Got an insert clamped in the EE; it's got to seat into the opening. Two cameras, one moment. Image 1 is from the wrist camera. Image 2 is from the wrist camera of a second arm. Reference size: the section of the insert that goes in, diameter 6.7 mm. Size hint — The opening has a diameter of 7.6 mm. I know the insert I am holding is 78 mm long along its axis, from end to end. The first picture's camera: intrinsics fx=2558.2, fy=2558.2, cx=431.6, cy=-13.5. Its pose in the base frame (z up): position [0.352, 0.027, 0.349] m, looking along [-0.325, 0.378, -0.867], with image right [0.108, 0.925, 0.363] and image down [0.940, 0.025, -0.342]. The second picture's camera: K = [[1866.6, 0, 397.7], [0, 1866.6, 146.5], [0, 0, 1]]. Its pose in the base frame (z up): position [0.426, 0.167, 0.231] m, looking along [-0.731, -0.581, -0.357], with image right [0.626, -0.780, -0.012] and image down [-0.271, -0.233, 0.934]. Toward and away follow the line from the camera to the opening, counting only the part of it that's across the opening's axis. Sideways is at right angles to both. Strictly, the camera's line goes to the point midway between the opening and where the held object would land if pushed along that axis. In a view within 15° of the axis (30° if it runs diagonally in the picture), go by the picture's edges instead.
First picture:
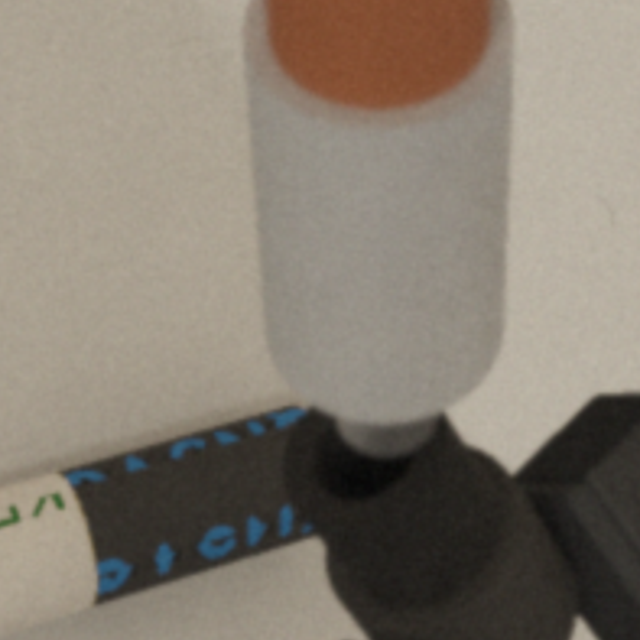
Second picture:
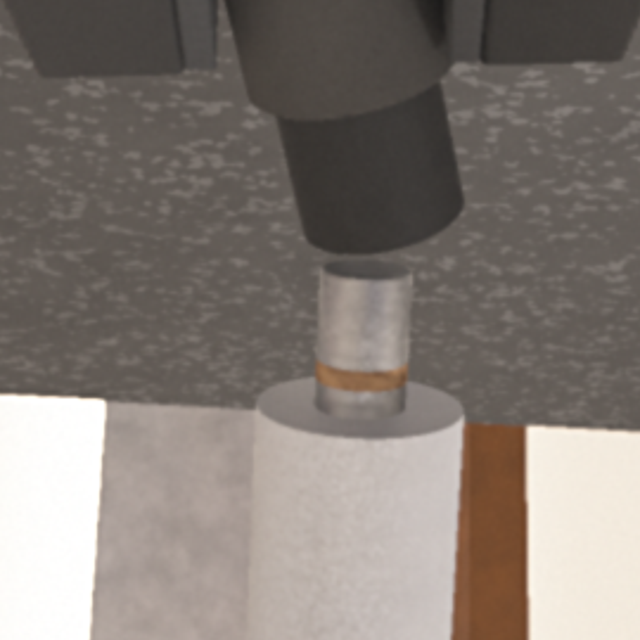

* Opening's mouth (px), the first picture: (363, 448)
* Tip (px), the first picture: (386, 416)
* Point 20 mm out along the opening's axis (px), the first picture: (245, 279)
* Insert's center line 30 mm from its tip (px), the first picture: (380, 116)
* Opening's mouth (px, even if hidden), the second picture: (383, 214)
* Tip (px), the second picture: (366, 269)
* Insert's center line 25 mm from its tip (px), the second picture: (350, 597)
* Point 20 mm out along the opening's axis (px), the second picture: (434, 443)
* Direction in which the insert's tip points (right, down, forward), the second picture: [0.05, -0.98, -0.17]
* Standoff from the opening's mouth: 3.1 mm
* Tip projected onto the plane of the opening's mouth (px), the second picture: (358, 232)
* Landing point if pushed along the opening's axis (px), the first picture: (403, 440)
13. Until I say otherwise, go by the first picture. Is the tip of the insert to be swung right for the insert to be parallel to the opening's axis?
Yes
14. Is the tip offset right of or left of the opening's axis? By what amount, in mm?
Right, 2.5 mm
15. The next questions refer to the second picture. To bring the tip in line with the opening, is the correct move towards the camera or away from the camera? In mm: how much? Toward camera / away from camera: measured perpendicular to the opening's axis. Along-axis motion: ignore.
Away, 1.9 mm
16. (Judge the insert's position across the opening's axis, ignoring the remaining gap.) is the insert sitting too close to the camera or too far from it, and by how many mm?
too close to the camera, 1.9 mm
